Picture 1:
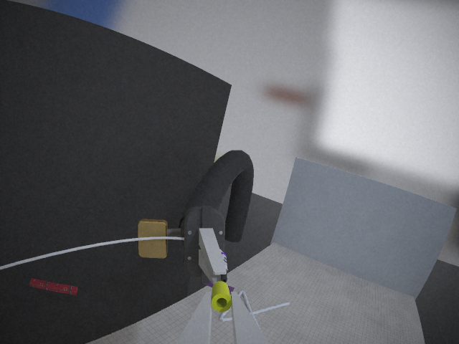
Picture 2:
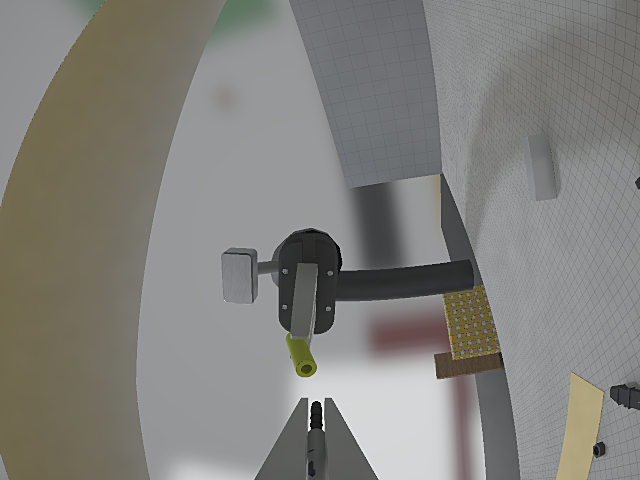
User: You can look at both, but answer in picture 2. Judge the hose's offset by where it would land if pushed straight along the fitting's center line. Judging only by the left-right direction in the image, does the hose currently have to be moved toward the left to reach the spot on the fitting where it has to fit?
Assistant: No
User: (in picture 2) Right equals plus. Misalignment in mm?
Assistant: -5.2 mm
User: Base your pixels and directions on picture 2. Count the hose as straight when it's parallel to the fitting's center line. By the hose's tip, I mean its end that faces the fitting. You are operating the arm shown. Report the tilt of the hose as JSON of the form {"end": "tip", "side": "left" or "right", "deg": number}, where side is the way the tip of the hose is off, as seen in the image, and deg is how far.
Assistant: {"end": "tip", "side": "right", "deg": 13.5}
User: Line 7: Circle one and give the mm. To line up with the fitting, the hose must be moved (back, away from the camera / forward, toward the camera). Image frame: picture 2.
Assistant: Back, away from the camera, 3.4 mm
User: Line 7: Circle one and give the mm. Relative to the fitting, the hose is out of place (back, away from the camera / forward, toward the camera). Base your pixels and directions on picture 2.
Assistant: Forward, toward the camera, 3.4 mm
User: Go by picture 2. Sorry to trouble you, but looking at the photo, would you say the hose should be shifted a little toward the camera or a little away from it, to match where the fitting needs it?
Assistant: away
